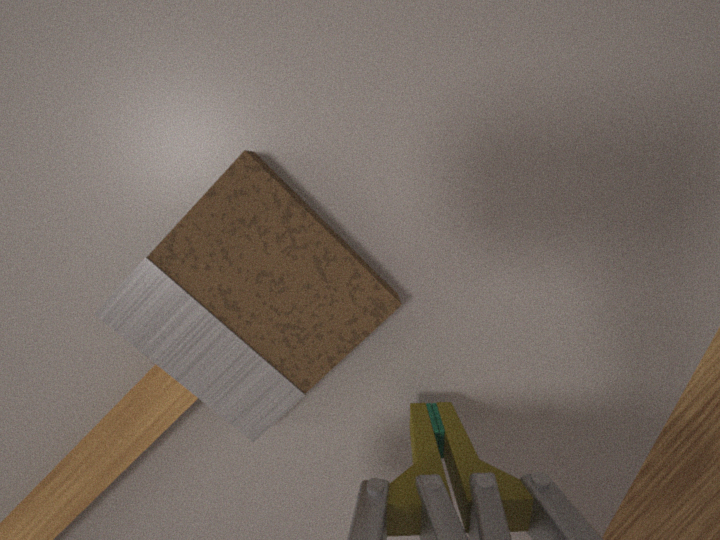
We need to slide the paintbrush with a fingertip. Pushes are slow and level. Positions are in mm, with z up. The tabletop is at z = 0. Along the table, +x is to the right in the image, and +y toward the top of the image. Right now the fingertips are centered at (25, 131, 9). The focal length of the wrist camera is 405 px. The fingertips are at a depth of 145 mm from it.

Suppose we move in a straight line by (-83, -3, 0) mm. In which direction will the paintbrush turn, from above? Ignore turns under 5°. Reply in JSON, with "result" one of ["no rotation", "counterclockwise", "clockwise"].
{"result": "clockwise"}
